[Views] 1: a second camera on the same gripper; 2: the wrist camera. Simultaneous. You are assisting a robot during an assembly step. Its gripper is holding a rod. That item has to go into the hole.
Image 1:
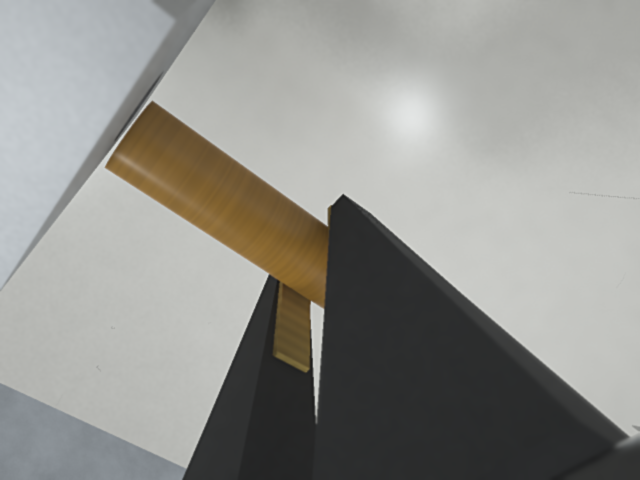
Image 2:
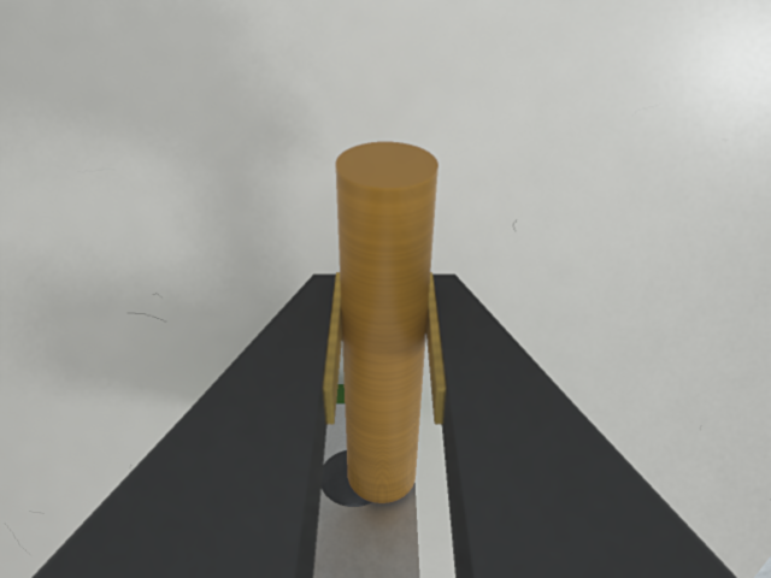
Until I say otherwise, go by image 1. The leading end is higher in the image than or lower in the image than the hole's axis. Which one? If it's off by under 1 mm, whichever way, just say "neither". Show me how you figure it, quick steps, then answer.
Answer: Leading end at (128, 134), hole at (139, 106)
Gap along the axis ≈ 1.2 mm
Pushed straight in, it lands at (122, 130)
Its miss has a component of 29.0 px toward the bottom of the picture
Scale that way ≈ 5.6 px/mm
Offset = 29.0 / 5.6 = 5.2 mm
Answer: Lower
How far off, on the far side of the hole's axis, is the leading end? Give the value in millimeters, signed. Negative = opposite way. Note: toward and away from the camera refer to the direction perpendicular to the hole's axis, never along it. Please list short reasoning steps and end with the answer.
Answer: Image 1: leading end at (128, 134), hole at (139, 106)
Image 2: leading end at (381, 472), hole at (354, 476)
Let g be the gap along the axis, d the offset away from image 1's camera, and s the offset downward in image 1
s ≈ 5.2 mm
In image 1 it looks 1.3 mm out along the axis: 1.0 g + 0.03 d = 1.3
In image 2 it looks 0.8 mm out along the axis: 0.61 g + 0.68 d - 0.42 s = 0.8
Solving: g = 1.2 mm, d = 3.3 mm
Answer: 3.3
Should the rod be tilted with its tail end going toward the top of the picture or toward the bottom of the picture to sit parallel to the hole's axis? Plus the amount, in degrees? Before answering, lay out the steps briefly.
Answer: Leading end at (128, 134)
30 mm back along its center line: (262, 224)
If it were straight, that would be at (261, 223)
The difference has a component of 0.5 px toward the bottom of the picture
At about 4.93 px/mm, that's 0.5 / 4.93 = 0.1 mm
Its tail end leans asin(0.1 / 30) = 0° that way
Answer: 0°
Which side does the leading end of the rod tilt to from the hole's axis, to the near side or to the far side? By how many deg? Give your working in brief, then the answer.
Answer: Leading end at (128, 134)
30 mm back along its center line: (262, 224)
If it were straight, that would be at (261, 223)
The difference has a component of 1.7 px to the near side
At about 1.35 px/mm, that's 1.7 / 1.35 = 1.3 mm
Its tail end leans asin(1.3 / 30) = 2° that way, so its leading end points to the far side
Answer: 2° to the far side
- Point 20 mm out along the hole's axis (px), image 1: (232, 172)
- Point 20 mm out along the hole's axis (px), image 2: (354, 413)
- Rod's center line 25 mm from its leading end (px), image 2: (383, 395)
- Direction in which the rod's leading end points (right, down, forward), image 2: [-0.01, 0.80, 0.61]
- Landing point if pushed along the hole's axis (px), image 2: (381, 476)
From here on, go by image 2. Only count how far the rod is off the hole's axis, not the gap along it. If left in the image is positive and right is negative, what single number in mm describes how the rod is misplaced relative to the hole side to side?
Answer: -6.1 mm
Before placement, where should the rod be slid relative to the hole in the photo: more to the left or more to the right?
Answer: It should be slid more to the left.
